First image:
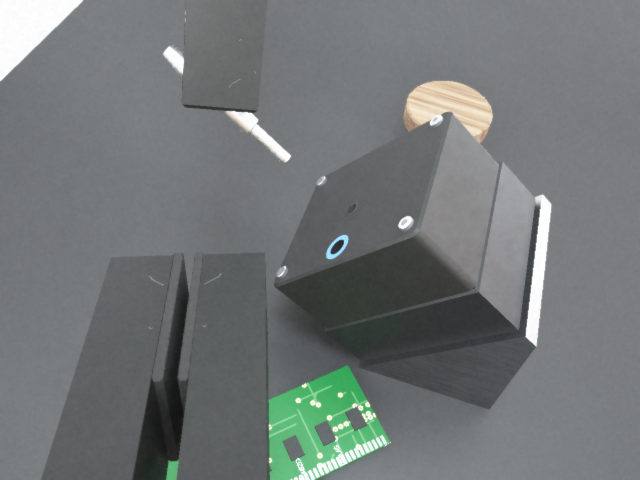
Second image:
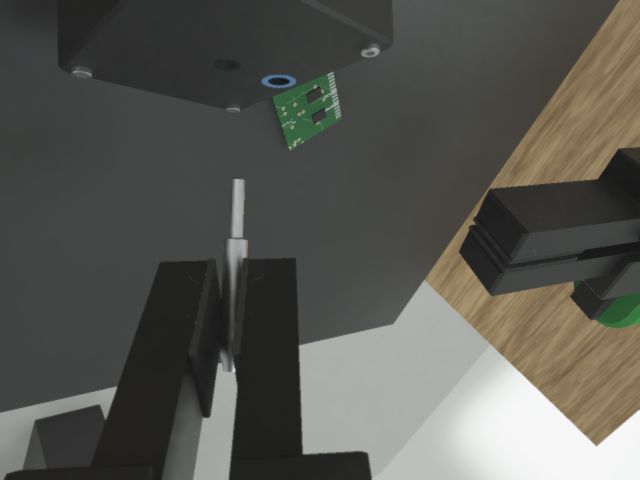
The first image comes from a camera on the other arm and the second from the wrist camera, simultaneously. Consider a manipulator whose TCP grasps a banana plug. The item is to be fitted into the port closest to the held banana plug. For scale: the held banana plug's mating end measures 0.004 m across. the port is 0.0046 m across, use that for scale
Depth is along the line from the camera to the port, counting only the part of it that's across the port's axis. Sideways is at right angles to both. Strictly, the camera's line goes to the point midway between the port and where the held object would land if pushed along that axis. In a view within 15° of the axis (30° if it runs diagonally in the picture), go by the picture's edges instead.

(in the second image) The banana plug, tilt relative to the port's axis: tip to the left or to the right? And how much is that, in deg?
right, 3°
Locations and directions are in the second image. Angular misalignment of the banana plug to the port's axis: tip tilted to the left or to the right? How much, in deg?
right, 3°
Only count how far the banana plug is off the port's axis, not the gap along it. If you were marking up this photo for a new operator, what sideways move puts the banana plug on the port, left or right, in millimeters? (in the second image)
Left, 2.4 mm
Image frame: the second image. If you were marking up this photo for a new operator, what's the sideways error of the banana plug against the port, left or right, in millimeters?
Right, 2.4 mm
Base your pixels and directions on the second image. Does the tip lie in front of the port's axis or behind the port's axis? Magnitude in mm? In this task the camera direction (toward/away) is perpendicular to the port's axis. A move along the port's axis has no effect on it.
behind, 2.4 mm
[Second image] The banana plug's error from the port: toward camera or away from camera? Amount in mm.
Away from camera, 2.4 mm.
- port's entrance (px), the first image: (351, 208)
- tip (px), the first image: (287, 160)
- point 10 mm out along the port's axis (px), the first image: (333, 192)
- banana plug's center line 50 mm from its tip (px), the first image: (180, 61)
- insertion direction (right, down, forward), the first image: [0.70, 0.61, 0.39]
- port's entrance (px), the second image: (227, 65)
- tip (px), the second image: (238, 178)
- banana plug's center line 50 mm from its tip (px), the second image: (231, 350)
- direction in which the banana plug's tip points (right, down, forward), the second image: [0.03, -1.00, 0.04]
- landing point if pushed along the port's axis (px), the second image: (235, 68)
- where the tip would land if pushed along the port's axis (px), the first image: (348, 215)
